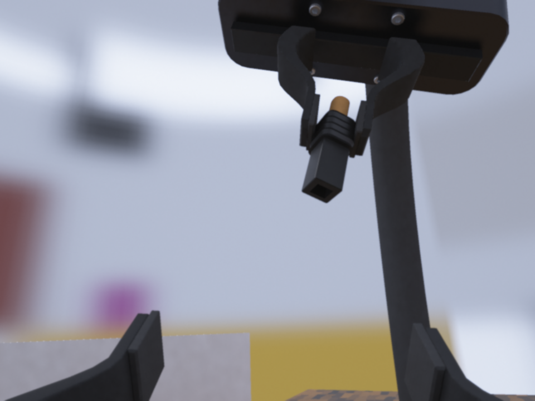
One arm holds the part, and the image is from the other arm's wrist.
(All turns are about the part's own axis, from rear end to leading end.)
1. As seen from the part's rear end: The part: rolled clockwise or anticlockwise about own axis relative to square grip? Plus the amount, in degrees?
24° anticlockwise
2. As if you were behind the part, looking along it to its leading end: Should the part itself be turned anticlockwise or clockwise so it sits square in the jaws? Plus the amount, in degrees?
24° clockwise
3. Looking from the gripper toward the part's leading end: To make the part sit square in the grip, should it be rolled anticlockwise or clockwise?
Clockwise
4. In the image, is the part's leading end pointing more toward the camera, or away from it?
Toward
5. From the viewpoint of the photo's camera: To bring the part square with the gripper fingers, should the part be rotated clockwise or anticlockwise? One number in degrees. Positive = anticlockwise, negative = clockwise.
24
